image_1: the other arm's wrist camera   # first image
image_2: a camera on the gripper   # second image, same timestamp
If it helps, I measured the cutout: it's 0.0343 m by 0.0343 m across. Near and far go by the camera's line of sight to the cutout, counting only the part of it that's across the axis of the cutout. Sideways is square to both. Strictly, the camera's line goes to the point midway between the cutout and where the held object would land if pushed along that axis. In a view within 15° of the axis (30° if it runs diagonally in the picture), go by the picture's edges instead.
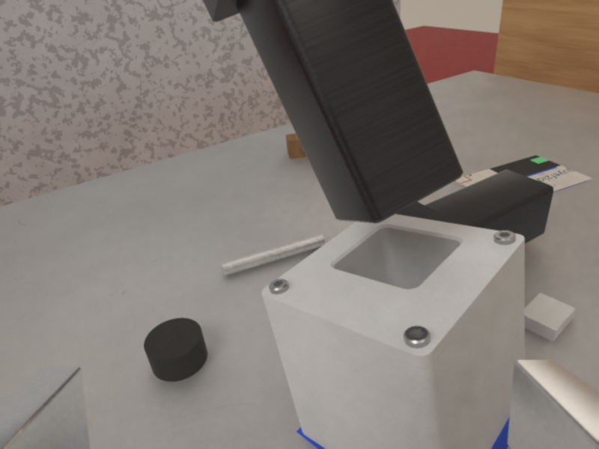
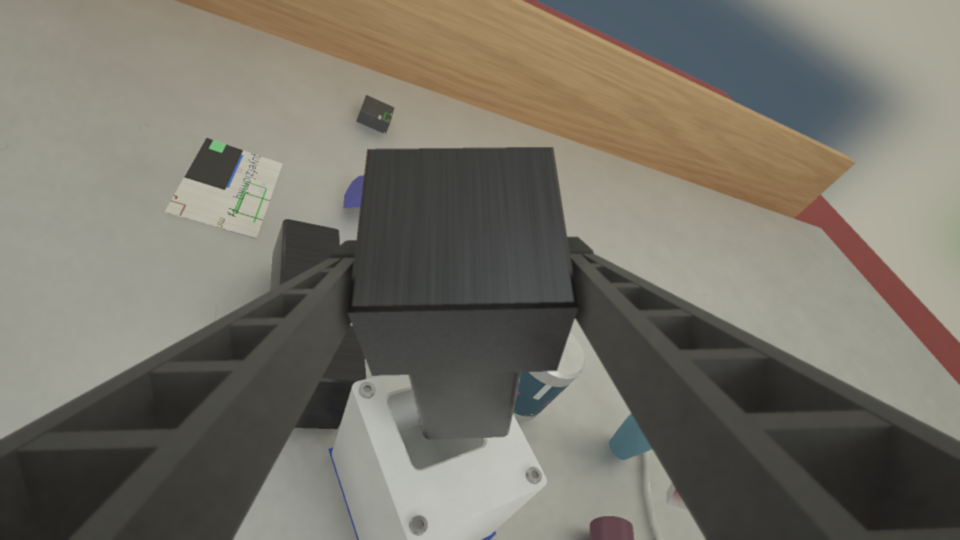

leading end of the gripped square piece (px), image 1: x=396, y=199
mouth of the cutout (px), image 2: x=436, y=419
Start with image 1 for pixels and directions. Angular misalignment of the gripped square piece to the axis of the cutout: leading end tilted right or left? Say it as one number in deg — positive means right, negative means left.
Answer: 16
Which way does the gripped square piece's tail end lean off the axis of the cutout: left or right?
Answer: left
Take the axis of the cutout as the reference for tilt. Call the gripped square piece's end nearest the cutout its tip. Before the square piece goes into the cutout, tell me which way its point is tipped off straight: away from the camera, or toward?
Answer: Toward
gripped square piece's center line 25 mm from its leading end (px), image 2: x=464, y=372
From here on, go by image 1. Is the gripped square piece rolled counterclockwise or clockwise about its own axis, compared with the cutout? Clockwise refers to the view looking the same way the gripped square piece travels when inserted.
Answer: clockwise
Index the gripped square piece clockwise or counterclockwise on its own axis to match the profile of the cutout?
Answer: counterclockwise
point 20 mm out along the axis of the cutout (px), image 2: x=449, y=397
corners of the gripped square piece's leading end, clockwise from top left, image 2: x=426, y=361, x=502, y=359, x=507, y=435, x=424, y=437
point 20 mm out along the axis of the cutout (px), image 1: x=388, y=202
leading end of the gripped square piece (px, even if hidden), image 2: x=465, y=397
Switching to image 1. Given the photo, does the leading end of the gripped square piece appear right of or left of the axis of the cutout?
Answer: right
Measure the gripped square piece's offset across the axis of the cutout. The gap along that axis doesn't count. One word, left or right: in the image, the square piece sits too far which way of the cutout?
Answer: right
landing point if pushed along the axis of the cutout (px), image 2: x=449, y=422
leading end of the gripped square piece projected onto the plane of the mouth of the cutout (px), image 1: x=404, y=259
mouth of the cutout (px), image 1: x=395, y=252
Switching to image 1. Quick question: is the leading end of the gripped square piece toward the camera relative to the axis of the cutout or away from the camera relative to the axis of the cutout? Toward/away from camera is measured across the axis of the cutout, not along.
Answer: toward
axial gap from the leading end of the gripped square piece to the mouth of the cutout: 22.7 mm
